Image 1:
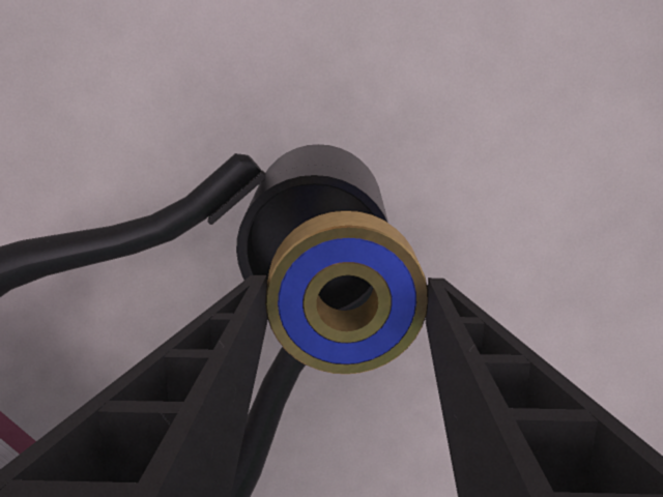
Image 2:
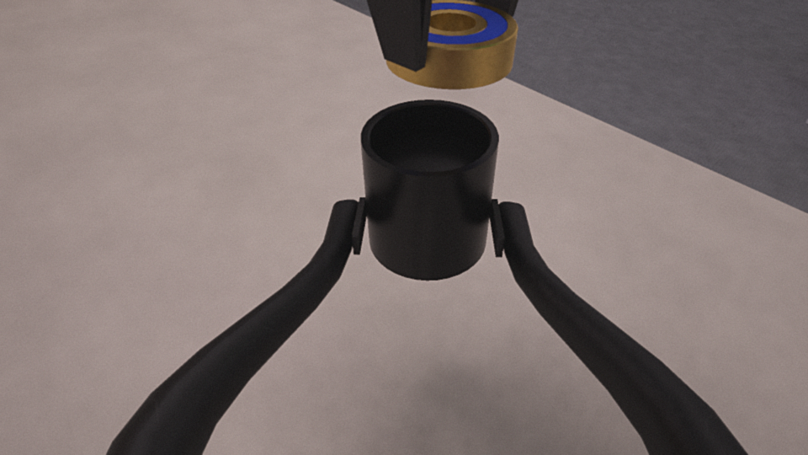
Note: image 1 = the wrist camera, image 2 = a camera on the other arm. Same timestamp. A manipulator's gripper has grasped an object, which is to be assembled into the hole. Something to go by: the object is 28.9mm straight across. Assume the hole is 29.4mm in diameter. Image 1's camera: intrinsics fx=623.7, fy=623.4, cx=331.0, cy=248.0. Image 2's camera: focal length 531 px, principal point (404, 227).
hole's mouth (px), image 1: (314, 252)
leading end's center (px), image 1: (344, 284)
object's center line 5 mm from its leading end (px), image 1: (346, 295)
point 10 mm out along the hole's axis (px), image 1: (313, 269)
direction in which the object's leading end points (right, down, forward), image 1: [-0.03, -0.34, 0.94]
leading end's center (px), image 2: (448, 60)
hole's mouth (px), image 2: (429, 134)
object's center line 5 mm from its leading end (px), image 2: (450, 38)
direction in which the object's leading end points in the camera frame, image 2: [-0.01, 0.75, 0.66]
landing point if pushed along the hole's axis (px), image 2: (446, 124)
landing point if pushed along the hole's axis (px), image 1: (343, 253)
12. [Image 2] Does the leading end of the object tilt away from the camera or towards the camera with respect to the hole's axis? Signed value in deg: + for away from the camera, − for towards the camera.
-1.7
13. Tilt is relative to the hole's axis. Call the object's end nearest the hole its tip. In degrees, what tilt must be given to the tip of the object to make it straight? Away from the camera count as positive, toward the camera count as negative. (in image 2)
+1.7°
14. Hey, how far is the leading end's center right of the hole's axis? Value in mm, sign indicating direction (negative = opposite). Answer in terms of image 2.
4.1
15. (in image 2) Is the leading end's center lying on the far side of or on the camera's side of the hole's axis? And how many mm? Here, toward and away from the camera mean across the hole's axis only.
far side, 4.7 mm
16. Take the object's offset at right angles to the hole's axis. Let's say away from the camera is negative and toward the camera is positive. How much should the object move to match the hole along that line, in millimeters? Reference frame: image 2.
+4.7 mm
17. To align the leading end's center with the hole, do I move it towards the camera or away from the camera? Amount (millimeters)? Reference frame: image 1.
towards, 0.1 mm
